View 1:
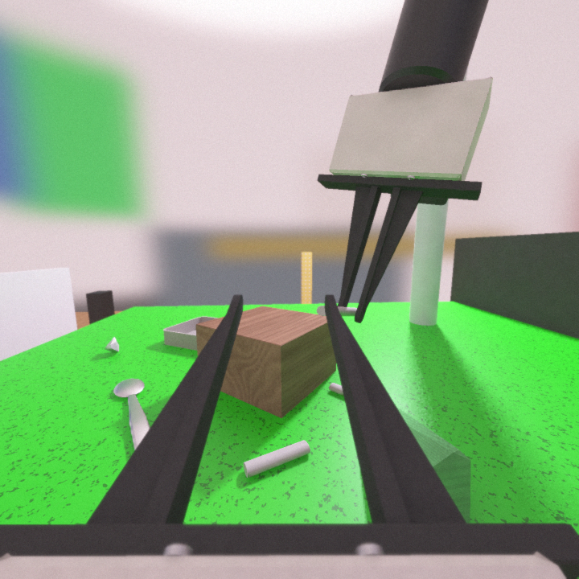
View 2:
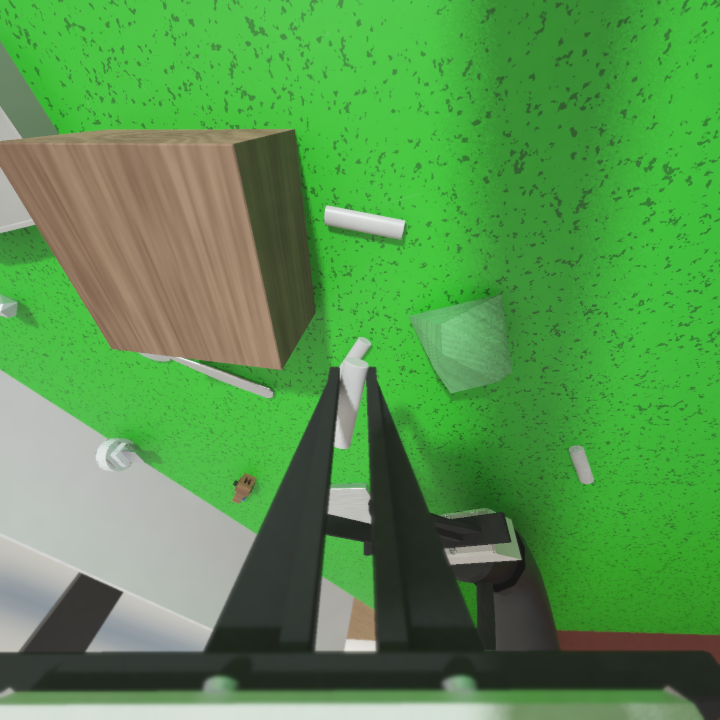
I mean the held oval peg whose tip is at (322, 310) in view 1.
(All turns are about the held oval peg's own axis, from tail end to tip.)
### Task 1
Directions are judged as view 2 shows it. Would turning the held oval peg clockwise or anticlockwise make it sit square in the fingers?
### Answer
Anticlockwise
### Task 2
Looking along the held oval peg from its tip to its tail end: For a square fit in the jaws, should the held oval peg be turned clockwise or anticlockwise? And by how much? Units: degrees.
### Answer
Clockwise, 16 degrees
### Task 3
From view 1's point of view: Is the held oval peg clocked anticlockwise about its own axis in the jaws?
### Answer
Yes
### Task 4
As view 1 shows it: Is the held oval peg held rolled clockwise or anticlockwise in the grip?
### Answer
Anticlockwise
